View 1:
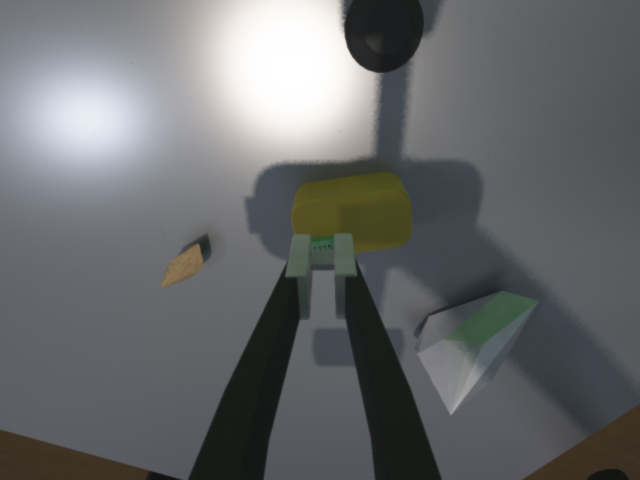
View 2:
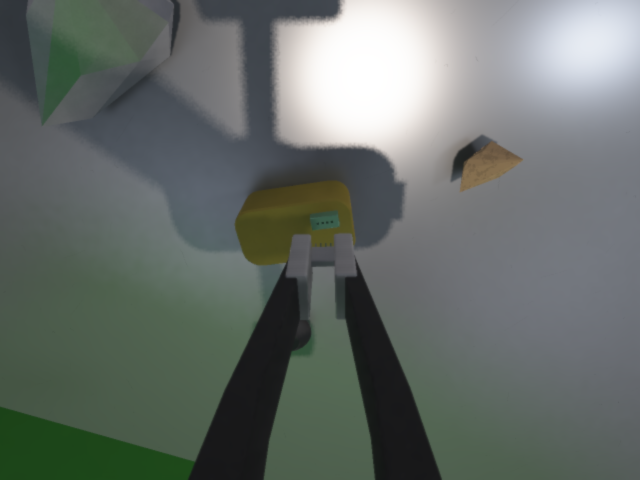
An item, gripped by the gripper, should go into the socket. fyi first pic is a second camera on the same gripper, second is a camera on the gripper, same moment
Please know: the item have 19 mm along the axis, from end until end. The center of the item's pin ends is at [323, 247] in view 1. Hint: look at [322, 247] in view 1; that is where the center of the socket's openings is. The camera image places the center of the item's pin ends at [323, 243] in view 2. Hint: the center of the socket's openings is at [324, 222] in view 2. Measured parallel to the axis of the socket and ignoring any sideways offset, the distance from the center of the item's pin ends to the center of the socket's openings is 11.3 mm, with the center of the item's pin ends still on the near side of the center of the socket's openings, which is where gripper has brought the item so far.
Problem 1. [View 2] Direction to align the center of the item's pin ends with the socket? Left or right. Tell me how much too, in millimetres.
0.6 mm right
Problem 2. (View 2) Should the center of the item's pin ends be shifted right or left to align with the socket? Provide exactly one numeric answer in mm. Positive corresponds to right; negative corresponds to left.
+0.6
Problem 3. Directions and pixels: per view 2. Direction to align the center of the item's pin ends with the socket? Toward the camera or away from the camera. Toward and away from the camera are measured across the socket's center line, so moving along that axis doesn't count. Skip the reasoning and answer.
Toward
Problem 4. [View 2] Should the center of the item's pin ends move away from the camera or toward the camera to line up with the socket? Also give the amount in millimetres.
6.5 mm toward
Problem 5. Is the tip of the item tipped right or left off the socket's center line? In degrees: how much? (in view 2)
0.2 deg right
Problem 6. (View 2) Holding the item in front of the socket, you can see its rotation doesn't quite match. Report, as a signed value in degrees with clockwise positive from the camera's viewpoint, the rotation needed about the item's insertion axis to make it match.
-7.4 degrees
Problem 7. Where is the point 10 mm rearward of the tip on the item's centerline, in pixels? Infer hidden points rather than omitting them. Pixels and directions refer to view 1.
[323, 257]
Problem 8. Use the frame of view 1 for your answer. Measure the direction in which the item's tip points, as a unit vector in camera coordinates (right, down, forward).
[0.00, -0.49, 0.87]
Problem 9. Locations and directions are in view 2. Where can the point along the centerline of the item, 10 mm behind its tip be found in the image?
[322, 253]
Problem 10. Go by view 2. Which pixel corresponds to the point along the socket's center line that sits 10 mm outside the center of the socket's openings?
[324, 231]
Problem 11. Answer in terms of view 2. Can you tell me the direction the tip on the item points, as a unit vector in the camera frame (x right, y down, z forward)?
[0.00, -0.49, 0.87]
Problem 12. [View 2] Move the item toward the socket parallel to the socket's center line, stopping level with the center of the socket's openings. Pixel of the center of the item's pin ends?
[323, 233]
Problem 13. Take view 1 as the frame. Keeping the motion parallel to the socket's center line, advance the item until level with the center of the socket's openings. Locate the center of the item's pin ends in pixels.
[323, 236]
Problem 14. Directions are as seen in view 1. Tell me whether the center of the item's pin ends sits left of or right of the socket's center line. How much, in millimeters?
0.5 mm right
